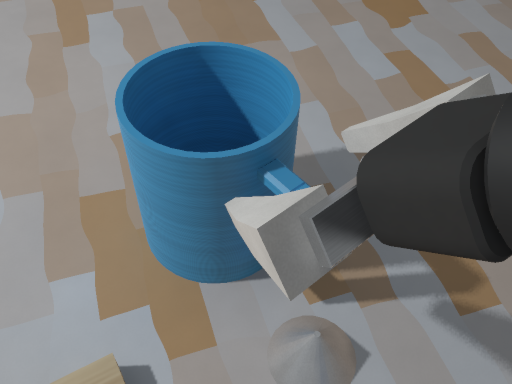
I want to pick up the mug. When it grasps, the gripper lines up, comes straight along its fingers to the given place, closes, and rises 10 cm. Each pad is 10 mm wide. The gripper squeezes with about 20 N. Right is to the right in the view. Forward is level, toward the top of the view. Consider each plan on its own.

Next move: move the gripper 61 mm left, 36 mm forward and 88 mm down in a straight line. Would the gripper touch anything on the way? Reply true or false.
true

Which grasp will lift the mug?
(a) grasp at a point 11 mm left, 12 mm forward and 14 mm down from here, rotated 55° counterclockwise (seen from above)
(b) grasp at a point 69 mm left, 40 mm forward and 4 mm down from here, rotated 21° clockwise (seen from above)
(b)

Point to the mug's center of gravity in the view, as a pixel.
(220, 182)

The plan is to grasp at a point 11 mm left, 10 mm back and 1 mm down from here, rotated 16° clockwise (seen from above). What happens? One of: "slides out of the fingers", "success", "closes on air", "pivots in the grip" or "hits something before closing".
slides out of the fingers

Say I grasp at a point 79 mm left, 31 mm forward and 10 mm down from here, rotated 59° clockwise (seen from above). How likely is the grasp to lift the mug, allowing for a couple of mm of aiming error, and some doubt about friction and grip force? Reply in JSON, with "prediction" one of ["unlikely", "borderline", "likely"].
{"prediction": "unlikely"}

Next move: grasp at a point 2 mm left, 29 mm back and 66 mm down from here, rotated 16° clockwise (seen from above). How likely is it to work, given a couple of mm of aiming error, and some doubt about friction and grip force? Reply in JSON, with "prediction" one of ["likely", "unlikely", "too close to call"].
{"prediction": "unlikely"}

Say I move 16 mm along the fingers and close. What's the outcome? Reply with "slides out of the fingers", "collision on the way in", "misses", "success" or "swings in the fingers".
success

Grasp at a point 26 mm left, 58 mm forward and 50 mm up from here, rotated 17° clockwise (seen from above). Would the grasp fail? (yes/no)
yes

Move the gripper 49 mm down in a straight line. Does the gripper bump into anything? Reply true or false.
false

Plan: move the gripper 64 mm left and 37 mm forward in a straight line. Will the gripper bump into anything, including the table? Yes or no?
Yes

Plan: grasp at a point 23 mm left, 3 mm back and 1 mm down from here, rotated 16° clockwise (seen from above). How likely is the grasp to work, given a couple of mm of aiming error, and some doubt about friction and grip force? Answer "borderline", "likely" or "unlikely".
borderline
